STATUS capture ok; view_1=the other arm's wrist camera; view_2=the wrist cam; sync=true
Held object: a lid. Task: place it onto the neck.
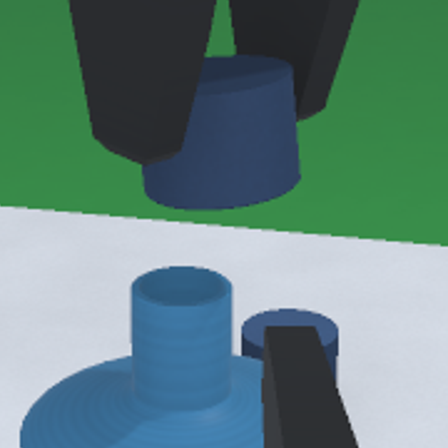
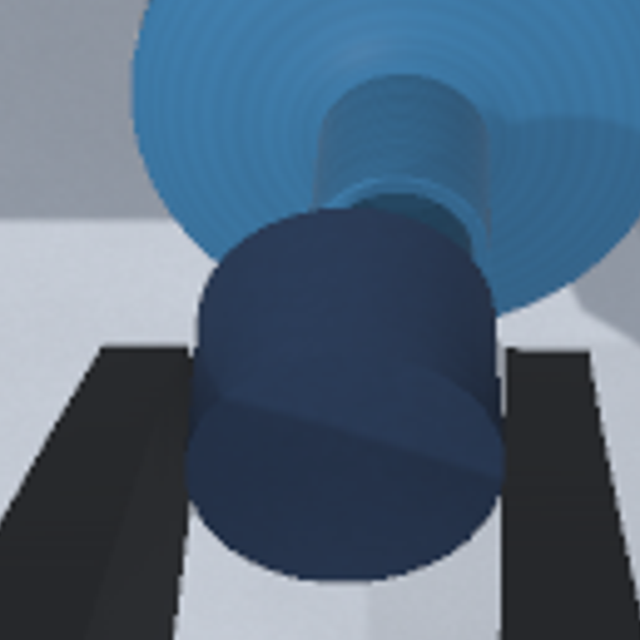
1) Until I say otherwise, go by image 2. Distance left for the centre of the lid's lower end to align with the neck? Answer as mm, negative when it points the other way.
-3
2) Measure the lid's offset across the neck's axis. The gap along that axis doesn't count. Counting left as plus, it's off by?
3 mm
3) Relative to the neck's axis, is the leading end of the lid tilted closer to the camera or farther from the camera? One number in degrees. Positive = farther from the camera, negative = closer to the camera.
-5.3
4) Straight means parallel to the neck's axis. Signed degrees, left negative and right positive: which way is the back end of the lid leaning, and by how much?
+2.6°
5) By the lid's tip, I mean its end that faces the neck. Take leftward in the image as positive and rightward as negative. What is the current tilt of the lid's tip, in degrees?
2.6°
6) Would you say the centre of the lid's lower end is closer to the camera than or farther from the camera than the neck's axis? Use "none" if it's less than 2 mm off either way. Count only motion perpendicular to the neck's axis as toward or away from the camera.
closer
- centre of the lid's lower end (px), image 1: (222, 185)
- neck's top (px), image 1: (181, 285)
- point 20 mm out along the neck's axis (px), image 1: (179, 116)
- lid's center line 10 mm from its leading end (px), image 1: (214, 96)
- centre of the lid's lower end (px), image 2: (347, 320)
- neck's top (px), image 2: (398, 255)
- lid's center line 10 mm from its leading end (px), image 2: (346, 441)
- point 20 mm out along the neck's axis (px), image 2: (388, 457)
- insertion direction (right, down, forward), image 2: [-0.04, -0.51, 0.86]
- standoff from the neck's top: 13 mm
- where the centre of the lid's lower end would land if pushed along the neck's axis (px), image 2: (356, 201)
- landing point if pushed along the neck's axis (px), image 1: (222, 290)
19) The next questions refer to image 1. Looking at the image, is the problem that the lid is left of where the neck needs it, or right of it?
It's right of it.
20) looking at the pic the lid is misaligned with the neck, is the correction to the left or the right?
to the left
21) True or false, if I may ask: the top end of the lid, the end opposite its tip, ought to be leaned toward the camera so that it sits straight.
True
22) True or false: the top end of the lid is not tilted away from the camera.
False
